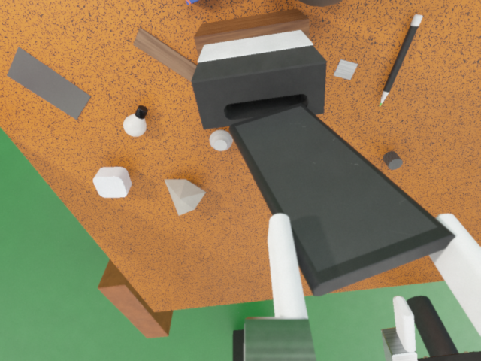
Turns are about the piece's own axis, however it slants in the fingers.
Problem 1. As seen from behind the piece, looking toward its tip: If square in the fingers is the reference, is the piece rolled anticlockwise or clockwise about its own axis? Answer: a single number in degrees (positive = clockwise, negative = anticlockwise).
-11

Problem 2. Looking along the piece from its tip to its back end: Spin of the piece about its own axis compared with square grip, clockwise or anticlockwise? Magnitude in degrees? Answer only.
11° clockwise

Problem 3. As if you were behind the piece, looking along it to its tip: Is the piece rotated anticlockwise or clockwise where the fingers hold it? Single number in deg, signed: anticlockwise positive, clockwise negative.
11
